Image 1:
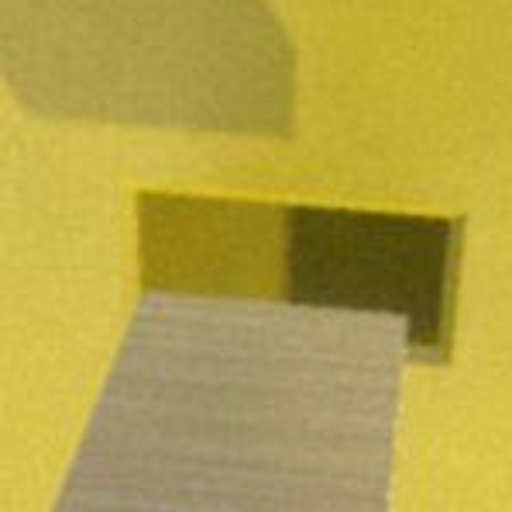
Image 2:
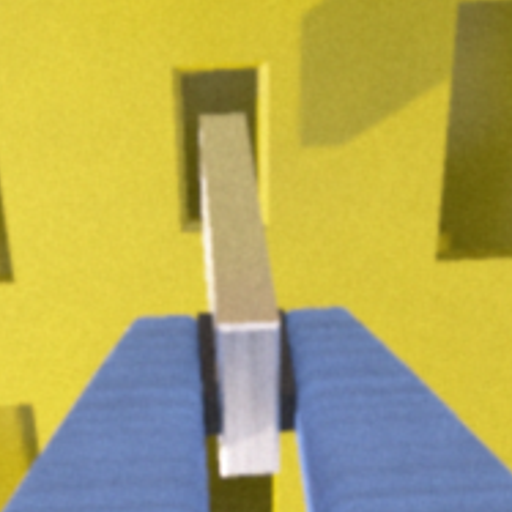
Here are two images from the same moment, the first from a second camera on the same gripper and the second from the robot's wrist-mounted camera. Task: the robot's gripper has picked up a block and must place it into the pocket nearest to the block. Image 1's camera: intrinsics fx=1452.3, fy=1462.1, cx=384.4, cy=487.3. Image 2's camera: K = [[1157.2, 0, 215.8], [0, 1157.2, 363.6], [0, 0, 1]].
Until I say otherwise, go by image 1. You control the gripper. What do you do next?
It's lined up and straight, so push it straight in.
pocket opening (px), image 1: [289, 277]
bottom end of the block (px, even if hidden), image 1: [274, 338]
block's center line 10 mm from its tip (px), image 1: [255, 415]
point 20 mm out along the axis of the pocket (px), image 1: [253, 422]
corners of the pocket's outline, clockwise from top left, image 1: [132, 196], [450, 224], [437, 353], [137, 327]
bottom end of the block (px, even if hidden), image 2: [223, 177]
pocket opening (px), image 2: [222, 151]
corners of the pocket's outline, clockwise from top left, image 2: [180, 73], [259, 69], [261, 222], [187, 226]
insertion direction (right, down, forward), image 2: [-0.05, -0.56, 0.82]
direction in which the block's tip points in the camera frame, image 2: [-0.04, -0.56, 0.82]
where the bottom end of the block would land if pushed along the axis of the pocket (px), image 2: [220, 151]
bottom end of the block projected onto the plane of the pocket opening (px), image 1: [288, 280]
